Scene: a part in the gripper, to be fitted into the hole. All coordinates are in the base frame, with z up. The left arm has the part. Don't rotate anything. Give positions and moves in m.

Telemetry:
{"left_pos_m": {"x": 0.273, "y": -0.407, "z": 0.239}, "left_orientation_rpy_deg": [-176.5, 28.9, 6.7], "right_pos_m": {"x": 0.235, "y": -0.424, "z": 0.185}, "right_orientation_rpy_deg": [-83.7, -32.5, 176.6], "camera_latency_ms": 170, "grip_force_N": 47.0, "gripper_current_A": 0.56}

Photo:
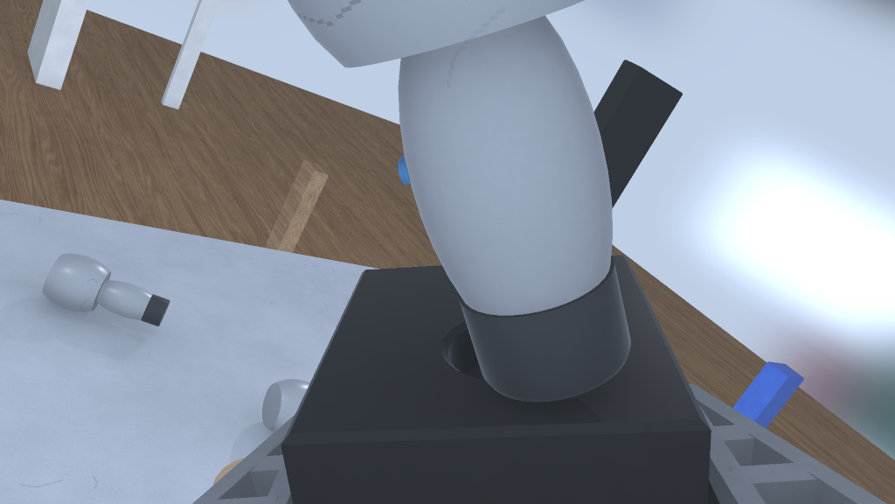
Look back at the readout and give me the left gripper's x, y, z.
{"x": 0.273, "y": -0.407, "z": 0.239}
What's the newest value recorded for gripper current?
0.56 A
